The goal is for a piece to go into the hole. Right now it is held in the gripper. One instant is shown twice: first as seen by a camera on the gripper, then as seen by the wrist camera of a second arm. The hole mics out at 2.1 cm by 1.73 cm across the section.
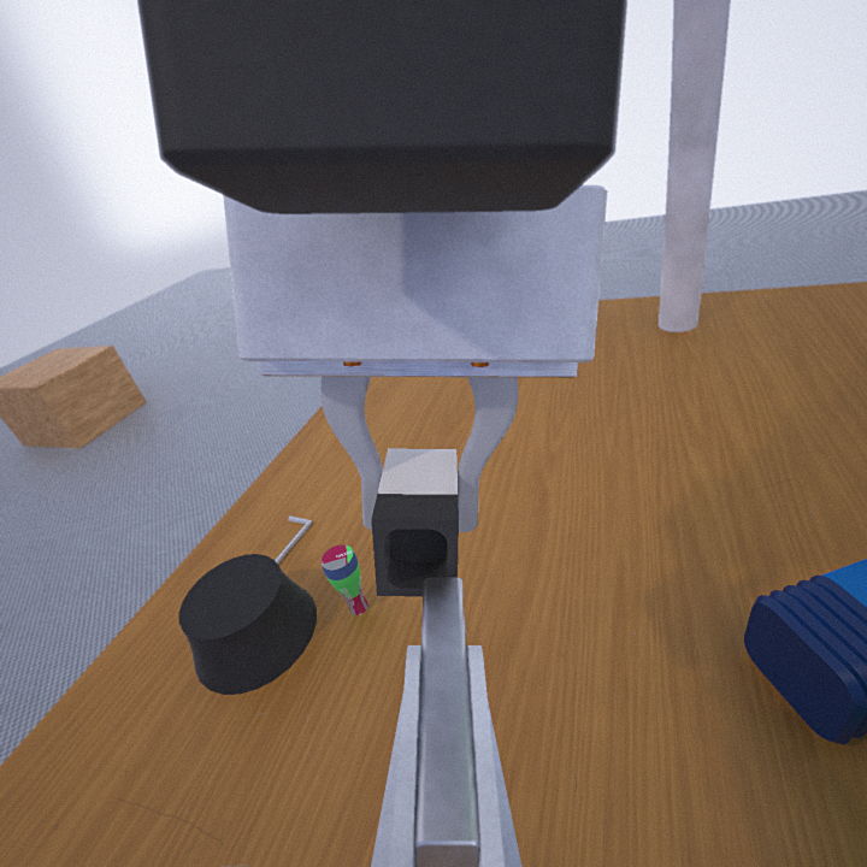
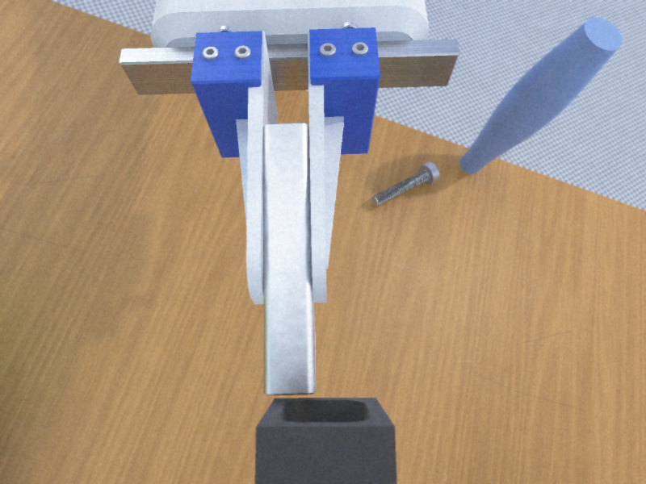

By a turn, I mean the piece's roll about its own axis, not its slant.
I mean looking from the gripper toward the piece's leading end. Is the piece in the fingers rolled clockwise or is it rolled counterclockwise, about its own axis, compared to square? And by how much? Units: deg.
0 deg
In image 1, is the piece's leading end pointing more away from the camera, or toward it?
Away
